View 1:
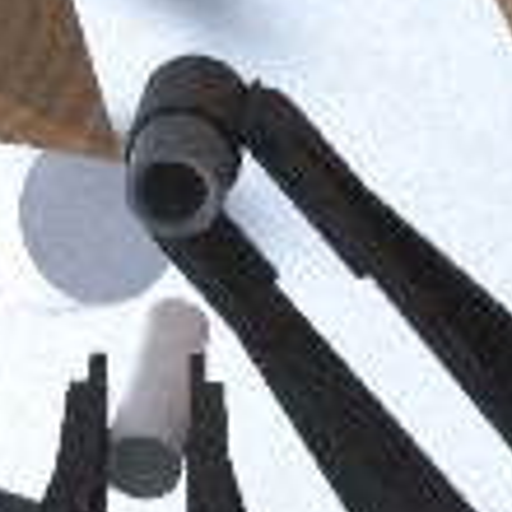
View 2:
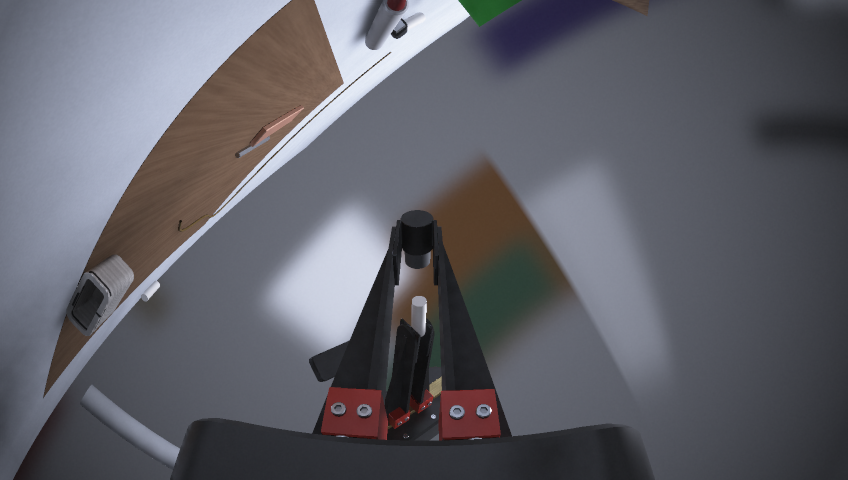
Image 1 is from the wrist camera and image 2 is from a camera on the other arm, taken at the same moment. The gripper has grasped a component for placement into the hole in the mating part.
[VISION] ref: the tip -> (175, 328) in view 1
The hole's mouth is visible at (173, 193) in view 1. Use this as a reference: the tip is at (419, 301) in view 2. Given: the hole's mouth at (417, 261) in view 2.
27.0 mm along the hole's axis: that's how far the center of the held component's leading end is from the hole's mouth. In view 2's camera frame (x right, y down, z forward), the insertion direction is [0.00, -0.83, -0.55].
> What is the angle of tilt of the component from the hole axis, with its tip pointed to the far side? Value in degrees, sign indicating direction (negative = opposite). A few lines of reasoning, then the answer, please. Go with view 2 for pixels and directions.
Tip at (419, 301)
30 mm back along its center line: (418, 330)
If it were straight, that would be at (419, 331)
The difference has a component of 1.0 px to the far side
At about 1.09 px/mm, that's 1.0 / 1.09 = 0.9 mm
Its back end leans asin(0.9 / 30) = 2° that way, so its tip points to the near side
Answer: -2
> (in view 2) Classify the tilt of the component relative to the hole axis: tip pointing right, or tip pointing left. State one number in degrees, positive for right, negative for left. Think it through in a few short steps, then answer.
Tip at (419, 301)
30 mm back along its center line: (418, 330)
If it were straight, that would be at (419, 331)
The difference has a component of 1.2 px left
At about 1.44 px/mm, that's 1.2 / 1.44 = 0.8 mm
Its back end leans asin(0.8 / 30) = 2° that way, so its tip points right
Answer: 2
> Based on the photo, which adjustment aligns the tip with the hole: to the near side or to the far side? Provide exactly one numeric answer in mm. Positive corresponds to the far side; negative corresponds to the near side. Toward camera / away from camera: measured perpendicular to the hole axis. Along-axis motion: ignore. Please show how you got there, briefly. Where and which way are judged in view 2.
View 2: tip at (419, 301), hole at (417, 261)
View 1: tip at (175, 328), hole at (173, 193)
Let g be the gap along the axis, d the offset away from view 2's camera, and s the offset to the right in view 2
s ≈ 0.6 mm
In view 2 it looks 25.3 mm out along the axis: 0.79 g - 0.62 d = 25.3
In view 1 it looks 4.8 mm across the axis (right is positive): -0.78 d - 0.62 s = 4.8
Solving: g = 26.8 mm, d = -6.6 mm
Answer: 6.6
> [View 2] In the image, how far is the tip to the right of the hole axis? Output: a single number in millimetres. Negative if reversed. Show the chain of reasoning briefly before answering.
Tip at (419, 301), hole at (417, 261)
Gap along the axis ≈ 27.0 mm
Pushed straight in, it lands at (418, 268)
Its miss has a component of 1.1 px right
Scale that way ≈ 1.69 px/mm
Offset = 1.1 / 1.69 = 0.7 mm
Answer: 0.7
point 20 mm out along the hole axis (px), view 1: (154, 264)
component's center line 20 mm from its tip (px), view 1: (155, 412)
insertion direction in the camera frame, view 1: [0.13, -0.61, 0.78]
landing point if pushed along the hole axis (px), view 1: (197, 227)
